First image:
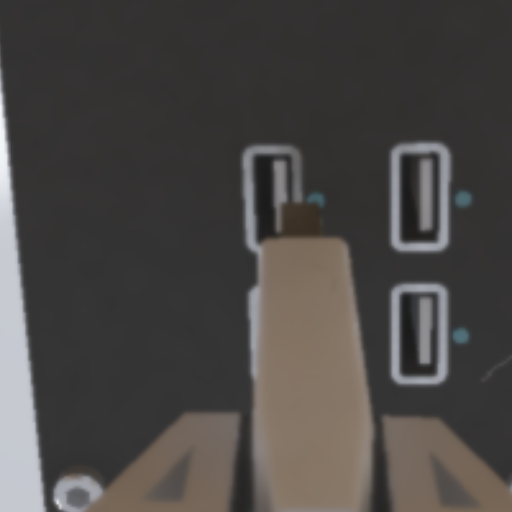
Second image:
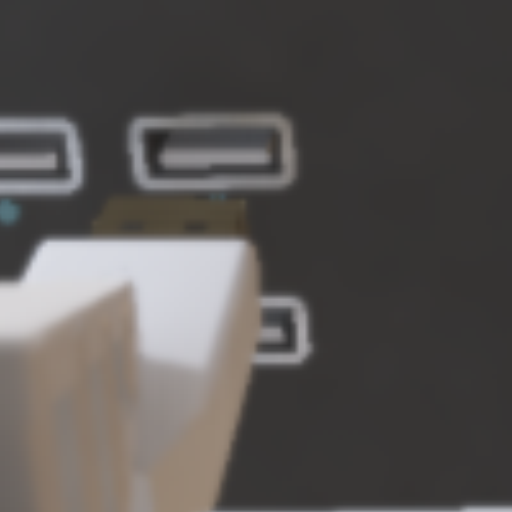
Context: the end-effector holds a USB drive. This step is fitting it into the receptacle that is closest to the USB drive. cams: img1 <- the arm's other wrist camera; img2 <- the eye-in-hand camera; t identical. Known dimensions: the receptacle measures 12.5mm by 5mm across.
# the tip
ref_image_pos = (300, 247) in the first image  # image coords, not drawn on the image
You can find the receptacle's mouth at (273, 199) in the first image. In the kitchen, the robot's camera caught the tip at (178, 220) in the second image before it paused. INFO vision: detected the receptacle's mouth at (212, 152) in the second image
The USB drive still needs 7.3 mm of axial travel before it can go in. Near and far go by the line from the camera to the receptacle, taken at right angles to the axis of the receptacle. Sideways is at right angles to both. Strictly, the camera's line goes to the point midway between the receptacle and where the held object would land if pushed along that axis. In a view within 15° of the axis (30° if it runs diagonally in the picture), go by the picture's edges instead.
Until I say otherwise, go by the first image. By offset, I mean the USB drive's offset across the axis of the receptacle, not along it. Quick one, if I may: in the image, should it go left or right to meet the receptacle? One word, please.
left
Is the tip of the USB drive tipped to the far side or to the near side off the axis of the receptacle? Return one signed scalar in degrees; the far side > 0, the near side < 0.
0
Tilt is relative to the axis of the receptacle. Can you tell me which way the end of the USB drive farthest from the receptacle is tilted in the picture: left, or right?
Right
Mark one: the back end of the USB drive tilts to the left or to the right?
right
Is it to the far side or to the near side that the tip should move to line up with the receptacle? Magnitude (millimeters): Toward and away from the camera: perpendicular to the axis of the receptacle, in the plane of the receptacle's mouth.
near side, 2 mm
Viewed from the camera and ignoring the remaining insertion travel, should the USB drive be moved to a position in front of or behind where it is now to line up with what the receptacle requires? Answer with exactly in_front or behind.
in_front
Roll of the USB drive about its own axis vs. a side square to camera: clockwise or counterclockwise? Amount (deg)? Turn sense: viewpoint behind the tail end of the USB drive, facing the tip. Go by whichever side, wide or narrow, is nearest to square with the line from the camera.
clockwise, 2°
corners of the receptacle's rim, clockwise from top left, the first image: (251, 153), (291, 153), (294, 244), (255, 245)
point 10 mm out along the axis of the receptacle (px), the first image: (269, 243)
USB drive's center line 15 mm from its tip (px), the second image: (145, 304)
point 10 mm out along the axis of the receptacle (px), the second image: (194, 196)
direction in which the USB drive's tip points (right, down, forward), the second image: [0.01, -0.44, 0.90]
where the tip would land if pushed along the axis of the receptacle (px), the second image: (192, 187)
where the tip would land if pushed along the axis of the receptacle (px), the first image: (300, 215)
